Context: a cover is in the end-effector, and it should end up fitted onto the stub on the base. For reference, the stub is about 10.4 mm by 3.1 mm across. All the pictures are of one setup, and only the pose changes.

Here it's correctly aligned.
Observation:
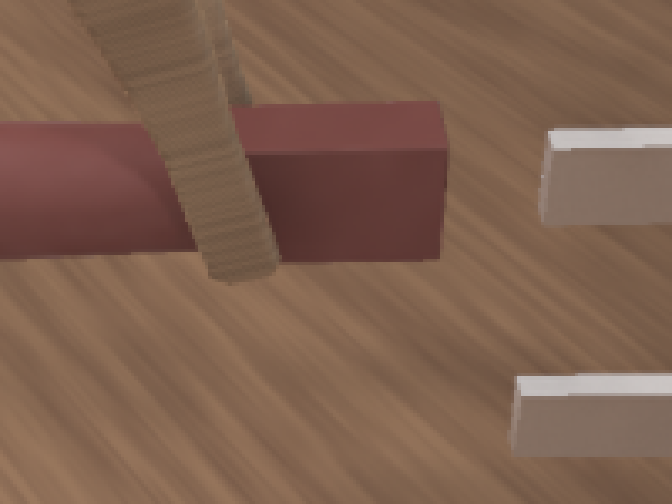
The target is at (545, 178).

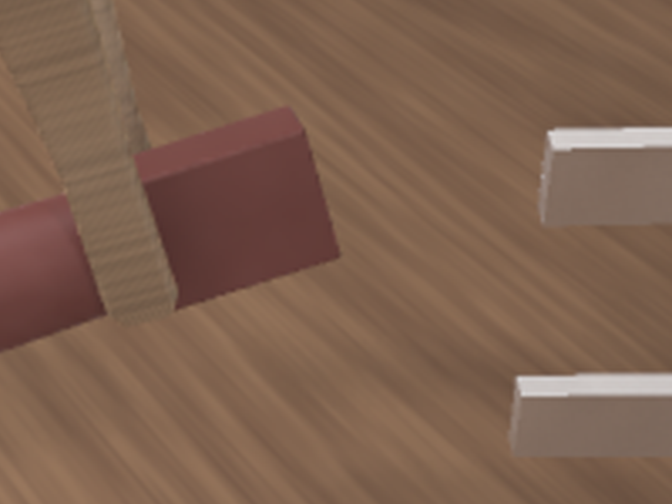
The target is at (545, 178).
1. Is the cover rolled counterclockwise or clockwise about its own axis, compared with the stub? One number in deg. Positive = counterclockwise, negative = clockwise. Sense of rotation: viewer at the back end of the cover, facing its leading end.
16.9

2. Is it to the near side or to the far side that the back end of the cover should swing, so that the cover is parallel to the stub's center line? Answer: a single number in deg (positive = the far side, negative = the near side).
1.9

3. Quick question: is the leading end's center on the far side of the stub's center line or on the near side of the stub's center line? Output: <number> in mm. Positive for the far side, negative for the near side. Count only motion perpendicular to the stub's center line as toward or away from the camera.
2.5

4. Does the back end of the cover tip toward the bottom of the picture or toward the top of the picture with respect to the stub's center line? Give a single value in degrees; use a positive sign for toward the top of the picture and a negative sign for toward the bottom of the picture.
-16.5

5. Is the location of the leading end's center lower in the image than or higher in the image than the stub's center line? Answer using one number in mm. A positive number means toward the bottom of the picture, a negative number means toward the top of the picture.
-0.4

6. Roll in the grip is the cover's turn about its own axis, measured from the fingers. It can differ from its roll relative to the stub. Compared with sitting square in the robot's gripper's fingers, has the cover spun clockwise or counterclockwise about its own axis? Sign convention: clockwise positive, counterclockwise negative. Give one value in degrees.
1.0
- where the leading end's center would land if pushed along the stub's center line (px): (540, 175)
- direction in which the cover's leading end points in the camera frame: [0.95, -0.31, -0.02]

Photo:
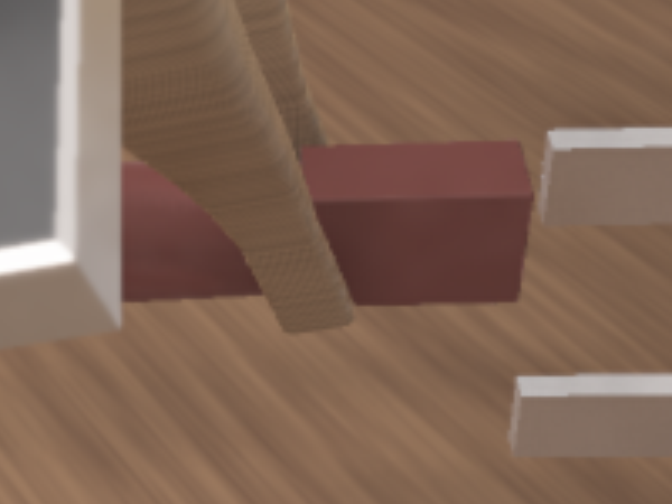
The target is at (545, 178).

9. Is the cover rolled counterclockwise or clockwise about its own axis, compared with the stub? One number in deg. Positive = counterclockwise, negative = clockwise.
-3.6

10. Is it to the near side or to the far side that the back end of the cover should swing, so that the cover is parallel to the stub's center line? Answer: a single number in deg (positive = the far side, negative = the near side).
0.3

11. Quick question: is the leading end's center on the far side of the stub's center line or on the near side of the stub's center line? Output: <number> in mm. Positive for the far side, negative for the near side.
-5.1

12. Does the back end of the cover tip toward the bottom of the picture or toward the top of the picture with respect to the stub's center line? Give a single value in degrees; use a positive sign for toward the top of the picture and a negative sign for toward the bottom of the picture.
-0.3

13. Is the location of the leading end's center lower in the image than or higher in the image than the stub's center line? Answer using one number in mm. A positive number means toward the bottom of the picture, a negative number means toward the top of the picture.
4.4

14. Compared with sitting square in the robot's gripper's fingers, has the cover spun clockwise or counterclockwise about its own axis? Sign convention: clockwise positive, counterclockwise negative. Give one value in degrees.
-13.1
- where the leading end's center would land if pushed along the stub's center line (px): (557, 221)
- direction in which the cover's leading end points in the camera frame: [1.00, -0.03, -0.07]

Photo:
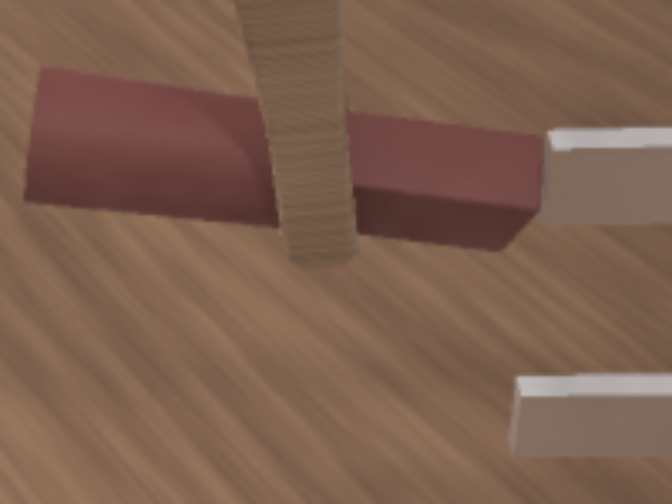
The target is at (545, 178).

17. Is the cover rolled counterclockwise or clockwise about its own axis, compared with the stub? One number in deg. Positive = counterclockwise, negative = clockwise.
-31.8

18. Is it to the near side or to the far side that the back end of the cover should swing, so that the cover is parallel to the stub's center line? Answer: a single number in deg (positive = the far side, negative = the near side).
3.3

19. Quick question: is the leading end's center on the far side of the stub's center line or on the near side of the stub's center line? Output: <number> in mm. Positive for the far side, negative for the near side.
1.3

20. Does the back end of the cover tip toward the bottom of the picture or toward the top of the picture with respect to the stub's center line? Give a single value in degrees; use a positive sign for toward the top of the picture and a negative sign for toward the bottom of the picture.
8.6

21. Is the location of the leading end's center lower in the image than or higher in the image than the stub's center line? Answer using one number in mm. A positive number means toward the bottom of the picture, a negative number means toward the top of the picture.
1.8

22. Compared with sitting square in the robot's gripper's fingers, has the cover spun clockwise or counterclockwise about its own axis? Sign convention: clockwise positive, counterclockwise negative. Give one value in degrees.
31.8
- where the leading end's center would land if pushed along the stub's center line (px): (543, 195)
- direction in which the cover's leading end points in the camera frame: [0.99, 0.13, -0.03]

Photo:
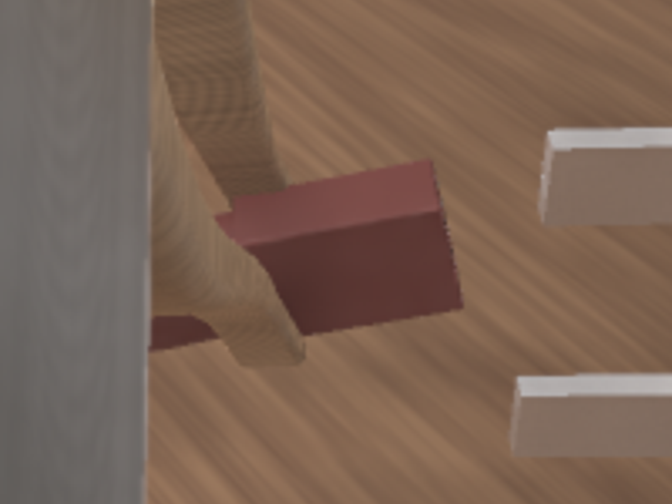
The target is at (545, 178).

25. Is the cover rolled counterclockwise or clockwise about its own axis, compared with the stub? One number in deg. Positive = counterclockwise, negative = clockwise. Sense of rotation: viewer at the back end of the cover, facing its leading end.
-2.0

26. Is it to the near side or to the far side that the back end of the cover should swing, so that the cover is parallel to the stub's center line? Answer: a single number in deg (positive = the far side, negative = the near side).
-9.4

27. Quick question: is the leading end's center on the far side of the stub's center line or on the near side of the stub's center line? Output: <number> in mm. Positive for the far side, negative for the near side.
4.9

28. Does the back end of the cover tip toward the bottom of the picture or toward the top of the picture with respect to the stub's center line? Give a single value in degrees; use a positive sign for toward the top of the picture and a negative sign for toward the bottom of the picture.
-9.5

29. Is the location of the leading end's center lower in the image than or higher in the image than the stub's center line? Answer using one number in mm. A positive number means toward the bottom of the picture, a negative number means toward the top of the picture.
5.6

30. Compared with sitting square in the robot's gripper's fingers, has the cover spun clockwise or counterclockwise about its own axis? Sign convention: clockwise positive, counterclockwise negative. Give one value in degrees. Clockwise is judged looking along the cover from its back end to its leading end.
-26.0
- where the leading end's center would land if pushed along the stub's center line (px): (538, 232)
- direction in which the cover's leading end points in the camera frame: [0.95, -0.20, -0.22]

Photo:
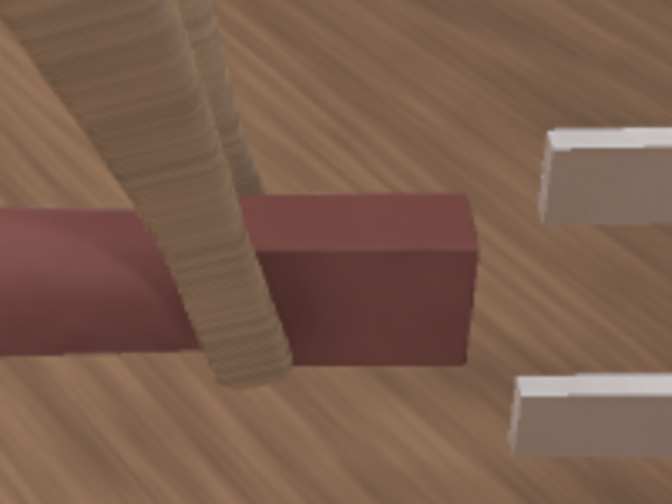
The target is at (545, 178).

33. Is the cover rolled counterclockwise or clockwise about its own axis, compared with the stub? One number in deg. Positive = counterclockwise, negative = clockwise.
0.0

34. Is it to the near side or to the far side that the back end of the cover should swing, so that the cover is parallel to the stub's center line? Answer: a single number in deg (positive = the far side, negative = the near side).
0.2

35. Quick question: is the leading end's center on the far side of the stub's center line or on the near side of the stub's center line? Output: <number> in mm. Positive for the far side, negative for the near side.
-13.0

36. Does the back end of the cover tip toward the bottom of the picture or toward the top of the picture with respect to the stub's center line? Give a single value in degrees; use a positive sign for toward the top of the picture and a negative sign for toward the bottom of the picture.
0.9

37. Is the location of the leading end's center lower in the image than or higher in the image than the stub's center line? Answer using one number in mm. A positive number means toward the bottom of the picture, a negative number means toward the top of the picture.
9.9

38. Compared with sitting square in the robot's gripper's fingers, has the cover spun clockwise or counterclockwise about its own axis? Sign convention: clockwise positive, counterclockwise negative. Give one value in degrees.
0.0
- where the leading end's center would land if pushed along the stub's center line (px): (577, 278)
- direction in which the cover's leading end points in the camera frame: [1.00, -0.01, -0.08]

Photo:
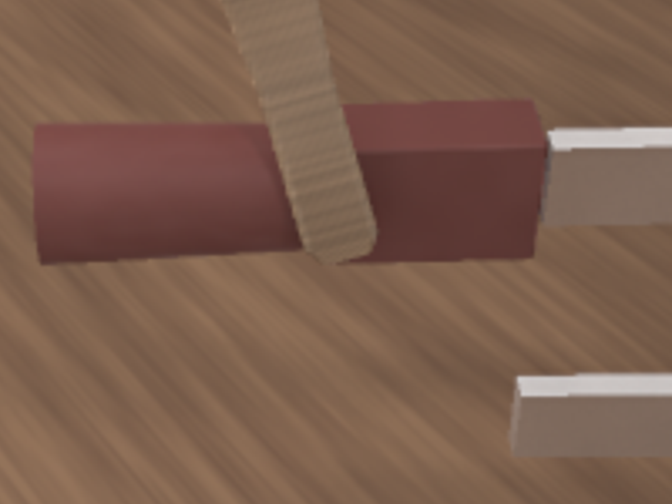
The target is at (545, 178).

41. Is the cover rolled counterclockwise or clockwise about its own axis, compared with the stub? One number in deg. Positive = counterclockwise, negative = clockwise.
0.0

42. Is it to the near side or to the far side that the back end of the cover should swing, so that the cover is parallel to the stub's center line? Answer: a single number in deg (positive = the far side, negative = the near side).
0.5

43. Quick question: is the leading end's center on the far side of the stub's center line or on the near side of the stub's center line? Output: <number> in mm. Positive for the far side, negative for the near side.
0.0

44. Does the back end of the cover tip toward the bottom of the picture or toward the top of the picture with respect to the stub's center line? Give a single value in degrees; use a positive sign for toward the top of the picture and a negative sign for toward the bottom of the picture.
-0.4

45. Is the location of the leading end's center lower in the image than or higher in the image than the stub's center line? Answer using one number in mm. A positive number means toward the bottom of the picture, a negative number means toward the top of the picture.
0.0

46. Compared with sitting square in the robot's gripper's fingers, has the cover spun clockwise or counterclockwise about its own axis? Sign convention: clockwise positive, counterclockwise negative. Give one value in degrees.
25.1
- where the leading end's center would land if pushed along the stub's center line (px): (545, 179)
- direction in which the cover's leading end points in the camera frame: [1.00, -0.03, -0.07]

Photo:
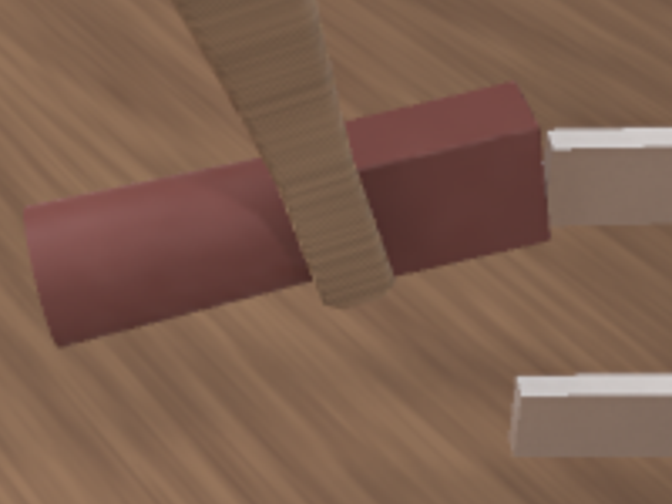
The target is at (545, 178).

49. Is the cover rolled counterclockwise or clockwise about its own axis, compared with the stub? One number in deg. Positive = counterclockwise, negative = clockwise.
0.0

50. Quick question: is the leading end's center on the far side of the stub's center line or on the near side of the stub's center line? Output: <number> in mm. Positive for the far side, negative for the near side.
-4.0

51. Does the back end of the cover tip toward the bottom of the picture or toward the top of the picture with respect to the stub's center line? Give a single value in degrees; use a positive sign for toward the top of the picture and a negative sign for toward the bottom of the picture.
-12.1

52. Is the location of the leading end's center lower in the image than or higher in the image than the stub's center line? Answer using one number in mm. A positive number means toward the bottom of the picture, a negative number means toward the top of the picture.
-1.9

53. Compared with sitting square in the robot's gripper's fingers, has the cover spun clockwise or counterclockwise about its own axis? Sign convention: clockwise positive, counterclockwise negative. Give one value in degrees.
-0.2
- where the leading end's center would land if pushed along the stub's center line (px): (552, 160)
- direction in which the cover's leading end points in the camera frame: [0.97, -0.24, -0.07]
